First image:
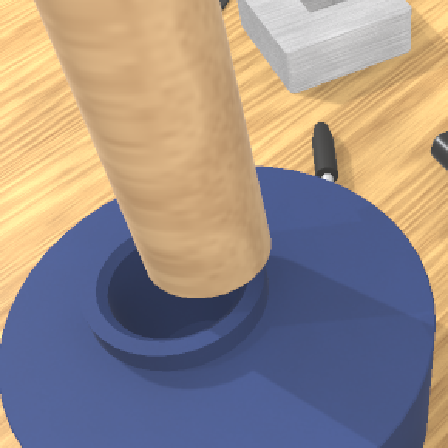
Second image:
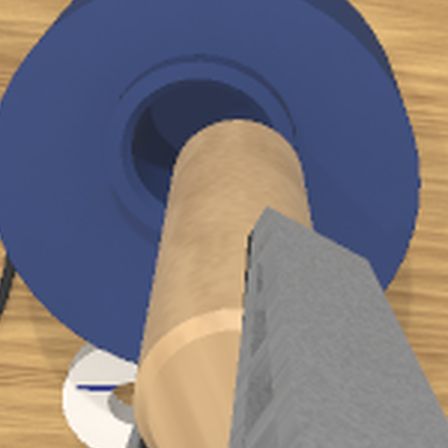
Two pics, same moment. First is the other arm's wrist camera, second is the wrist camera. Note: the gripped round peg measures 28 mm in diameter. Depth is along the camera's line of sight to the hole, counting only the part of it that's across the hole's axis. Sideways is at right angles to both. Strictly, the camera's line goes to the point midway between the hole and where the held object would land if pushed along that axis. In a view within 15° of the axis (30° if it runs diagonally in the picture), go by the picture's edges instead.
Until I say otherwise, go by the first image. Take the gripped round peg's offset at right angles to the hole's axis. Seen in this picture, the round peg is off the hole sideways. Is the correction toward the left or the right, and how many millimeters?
Toward the left, 9.4 mm
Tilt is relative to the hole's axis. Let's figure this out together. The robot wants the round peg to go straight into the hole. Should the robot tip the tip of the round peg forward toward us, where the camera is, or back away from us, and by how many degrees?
Back away from us, 4.1 degrees.
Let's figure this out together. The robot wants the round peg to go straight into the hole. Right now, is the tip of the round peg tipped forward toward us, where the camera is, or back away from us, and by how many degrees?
Forward toward us, 4.1 degrees.
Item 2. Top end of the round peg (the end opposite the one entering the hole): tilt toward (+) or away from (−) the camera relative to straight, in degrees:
-4.1°
